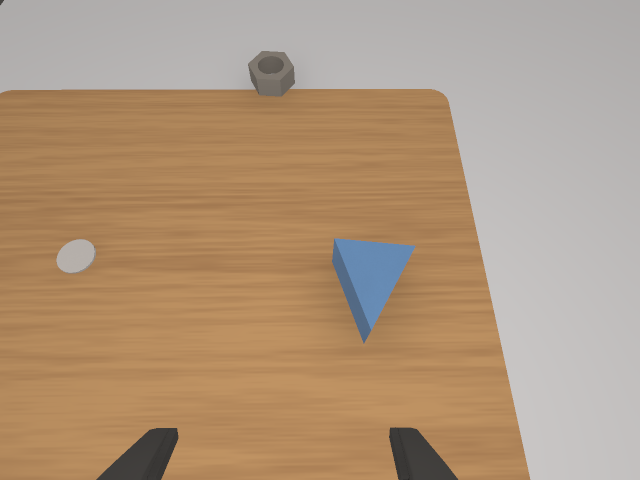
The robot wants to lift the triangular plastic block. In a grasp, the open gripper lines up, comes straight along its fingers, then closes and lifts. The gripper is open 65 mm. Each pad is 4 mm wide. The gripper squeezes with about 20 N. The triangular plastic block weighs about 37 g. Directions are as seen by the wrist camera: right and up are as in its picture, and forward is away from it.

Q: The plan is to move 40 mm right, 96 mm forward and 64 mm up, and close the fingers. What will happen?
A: The fingers miss it, and close on air.

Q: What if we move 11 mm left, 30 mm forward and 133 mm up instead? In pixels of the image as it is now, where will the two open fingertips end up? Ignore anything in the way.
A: (177, 49) and (346, 50)

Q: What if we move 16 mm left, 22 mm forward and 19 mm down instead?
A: (156, 453) and (334, 452)

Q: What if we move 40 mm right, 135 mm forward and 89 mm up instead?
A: (314, 195) and (412, 195)

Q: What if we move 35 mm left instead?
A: (64, 432) and (276, 432)

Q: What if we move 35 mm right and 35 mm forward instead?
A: (297, 388) and (459, 387)

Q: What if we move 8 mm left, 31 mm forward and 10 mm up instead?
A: (187, 366) and (354, 365)

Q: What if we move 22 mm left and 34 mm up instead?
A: (107, 321) and (318, 321)
